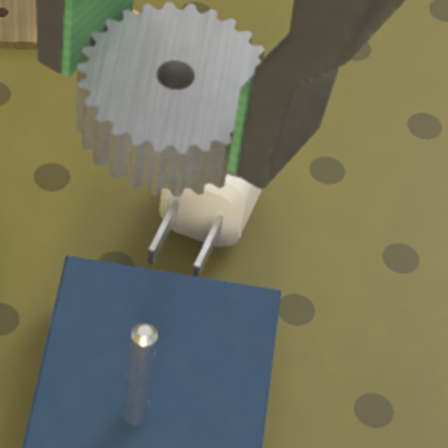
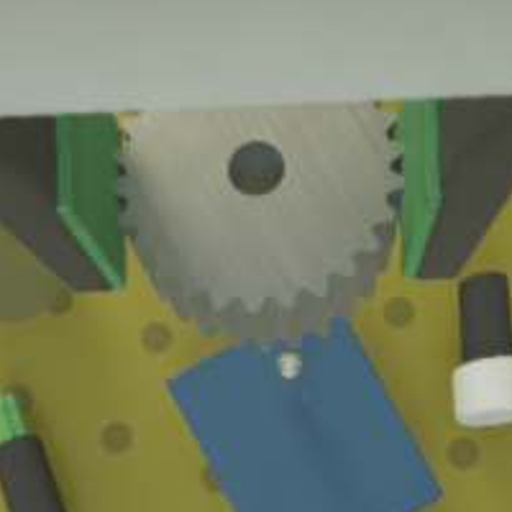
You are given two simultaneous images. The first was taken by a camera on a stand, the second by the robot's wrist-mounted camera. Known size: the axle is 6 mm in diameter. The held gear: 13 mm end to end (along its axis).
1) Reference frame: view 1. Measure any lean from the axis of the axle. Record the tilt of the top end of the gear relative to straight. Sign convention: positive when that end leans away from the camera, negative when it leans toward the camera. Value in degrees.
-2°
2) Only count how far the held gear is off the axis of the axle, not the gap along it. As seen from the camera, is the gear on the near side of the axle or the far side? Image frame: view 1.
far
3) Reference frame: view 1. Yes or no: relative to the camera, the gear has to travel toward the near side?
Yes
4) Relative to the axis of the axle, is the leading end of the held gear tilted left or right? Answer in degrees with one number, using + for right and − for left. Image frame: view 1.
0
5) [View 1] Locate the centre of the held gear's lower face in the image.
(170, 119)
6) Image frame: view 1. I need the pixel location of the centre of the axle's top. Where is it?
(144, 331)
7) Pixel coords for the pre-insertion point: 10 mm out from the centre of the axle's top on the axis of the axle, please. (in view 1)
(147, 305)
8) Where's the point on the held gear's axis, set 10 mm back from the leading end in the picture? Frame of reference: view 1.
(174, 86)
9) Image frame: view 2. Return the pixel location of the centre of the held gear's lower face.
(267, 226)
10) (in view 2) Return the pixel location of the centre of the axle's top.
(288, 363)
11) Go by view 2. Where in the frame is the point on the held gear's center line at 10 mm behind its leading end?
(259, 184)
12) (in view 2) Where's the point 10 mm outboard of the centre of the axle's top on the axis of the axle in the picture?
(286, 349)
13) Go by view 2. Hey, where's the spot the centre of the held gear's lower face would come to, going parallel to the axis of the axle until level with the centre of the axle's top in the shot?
(292, 372)
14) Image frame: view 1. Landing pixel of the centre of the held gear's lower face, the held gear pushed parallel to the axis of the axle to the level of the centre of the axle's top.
(147, 322)
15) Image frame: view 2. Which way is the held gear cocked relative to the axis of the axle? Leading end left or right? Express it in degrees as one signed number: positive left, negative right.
-1
